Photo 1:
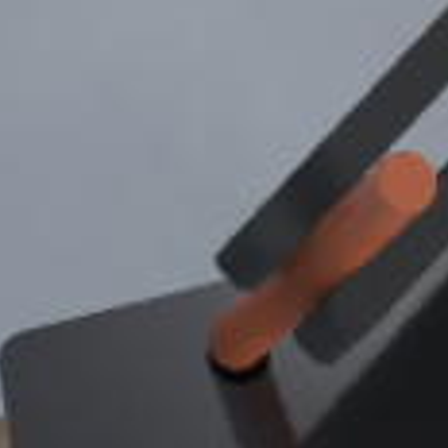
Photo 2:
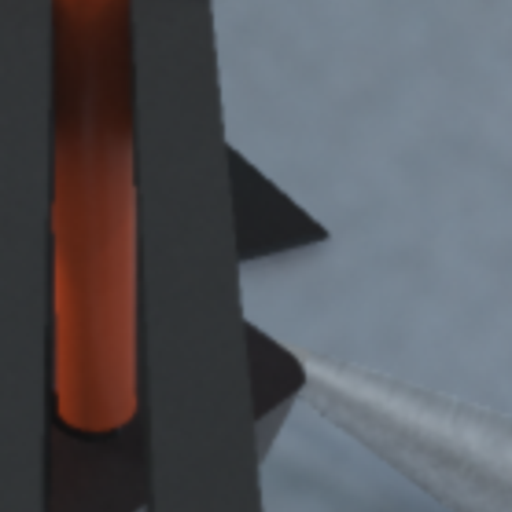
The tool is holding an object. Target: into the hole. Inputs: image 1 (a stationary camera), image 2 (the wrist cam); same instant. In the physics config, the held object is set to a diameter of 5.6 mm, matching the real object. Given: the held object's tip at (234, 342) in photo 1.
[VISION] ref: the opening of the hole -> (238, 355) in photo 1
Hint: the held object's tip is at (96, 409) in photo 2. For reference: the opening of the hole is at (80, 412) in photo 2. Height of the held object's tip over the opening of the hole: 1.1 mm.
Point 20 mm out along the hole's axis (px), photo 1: (232, 257)
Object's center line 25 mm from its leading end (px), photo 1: (305, 276)
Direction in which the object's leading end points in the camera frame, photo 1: [-0.32, 0.16, 0.93]
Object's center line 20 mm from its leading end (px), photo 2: (93, 182)
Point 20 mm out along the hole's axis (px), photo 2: (182, 198)
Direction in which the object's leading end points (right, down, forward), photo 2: [0.01, 0.87, 0.50]
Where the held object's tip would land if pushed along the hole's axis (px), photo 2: (91, 420)
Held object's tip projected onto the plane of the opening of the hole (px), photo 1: (234, 347)

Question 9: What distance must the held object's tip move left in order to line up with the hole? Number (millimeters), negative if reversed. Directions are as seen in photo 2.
1.0

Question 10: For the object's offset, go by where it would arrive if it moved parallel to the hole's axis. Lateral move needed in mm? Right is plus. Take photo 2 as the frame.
-1.0 mm

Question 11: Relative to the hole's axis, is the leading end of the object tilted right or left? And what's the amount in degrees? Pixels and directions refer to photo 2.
20 degrees right

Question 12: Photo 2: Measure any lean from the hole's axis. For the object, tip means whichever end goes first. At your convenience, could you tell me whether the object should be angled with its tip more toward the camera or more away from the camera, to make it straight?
Toward

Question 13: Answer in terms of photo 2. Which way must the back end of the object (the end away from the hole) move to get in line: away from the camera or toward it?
Away from the camera
